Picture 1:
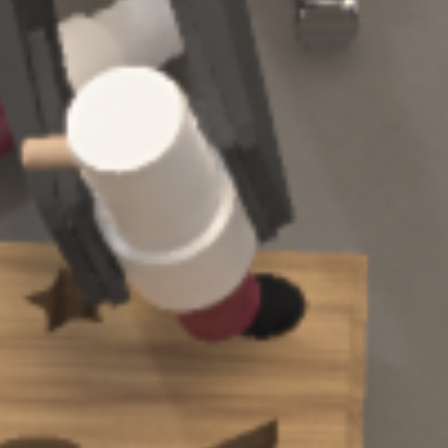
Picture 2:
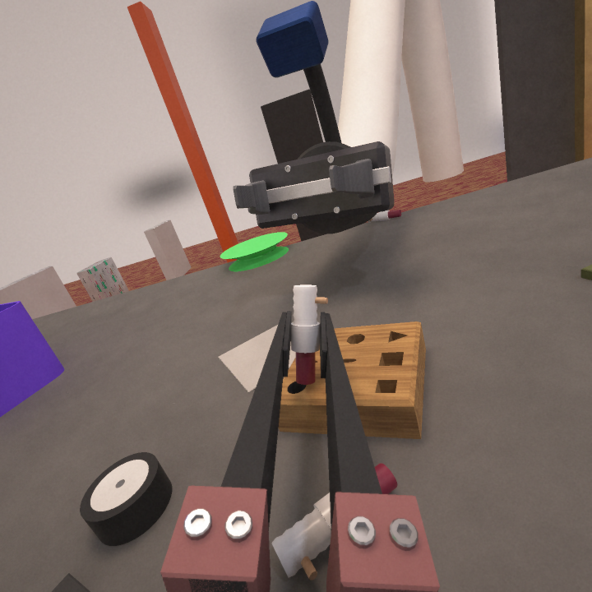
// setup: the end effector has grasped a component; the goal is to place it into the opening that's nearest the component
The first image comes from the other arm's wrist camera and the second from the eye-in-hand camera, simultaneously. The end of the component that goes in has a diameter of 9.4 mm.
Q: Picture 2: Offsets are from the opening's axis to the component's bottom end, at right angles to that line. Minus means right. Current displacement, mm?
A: -5 mm

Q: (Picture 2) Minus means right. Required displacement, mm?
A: 5 mm

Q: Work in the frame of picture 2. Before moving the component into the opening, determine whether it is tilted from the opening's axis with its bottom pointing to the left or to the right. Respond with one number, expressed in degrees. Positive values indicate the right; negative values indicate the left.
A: -19

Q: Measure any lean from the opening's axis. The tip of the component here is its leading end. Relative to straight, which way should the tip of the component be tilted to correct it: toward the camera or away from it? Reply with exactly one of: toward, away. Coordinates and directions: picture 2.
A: away

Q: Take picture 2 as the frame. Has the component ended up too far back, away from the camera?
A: No

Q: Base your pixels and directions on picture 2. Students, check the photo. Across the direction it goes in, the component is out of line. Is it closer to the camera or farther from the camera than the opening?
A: Closer
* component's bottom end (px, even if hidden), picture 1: (218, 302)
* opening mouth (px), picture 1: (263, 306)
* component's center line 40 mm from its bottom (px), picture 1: (139, 147)
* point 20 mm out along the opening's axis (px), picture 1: (267, 178)
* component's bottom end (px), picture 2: (305, 381)
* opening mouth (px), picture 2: (296, 387)
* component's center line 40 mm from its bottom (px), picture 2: (305, 299)
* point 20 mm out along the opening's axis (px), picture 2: (284, 353)
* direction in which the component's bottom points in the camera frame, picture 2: [0.01, 0.99, 0.11]
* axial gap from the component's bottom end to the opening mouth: 2 mm
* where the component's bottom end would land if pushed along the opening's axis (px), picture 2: (306, 384)
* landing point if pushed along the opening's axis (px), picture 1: (218, 315)

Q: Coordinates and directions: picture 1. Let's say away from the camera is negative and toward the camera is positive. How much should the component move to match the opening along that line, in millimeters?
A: -1 mm

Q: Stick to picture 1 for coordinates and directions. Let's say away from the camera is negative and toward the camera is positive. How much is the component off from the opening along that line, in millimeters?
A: +1 mm
